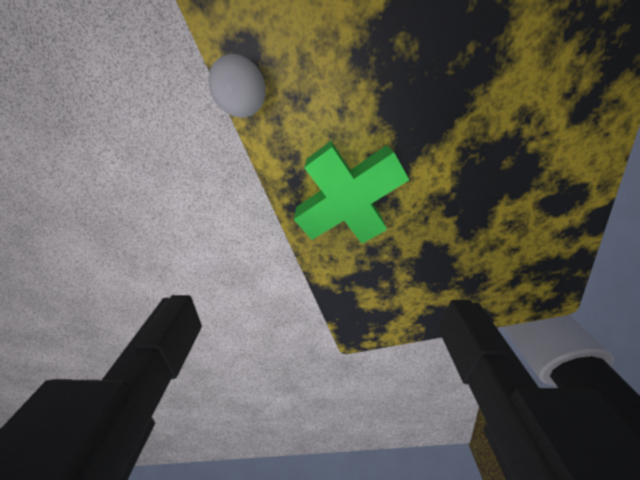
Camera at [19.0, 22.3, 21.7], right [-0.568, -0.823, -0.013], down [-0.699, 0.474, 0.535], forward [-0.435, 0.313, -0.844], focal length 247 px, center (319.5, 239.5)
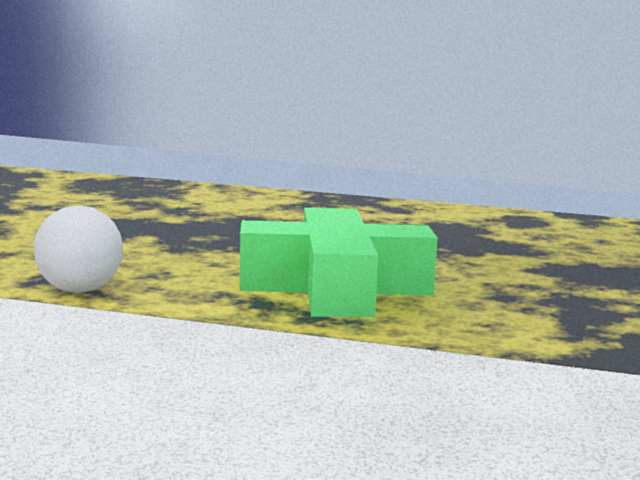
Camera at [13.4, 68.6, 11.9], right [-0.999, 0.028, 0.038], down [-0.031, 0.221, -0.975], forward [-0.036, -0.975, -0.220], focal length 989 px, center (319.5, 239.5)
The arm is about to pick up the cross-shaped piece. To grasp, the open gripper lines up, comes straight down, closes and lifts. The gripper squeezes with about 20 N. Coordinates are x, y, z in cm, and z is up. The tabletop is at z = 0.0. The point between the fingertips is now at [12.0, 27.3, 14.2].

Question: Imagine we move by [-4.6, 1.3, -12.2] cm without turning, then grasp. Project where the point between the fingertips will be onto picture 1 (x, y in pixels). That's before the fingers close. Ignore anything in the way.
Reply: [337, 245]

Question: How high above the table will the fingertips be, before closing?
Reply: 1.9 cm

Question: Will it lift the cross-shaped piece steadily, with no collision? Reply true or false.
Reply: false
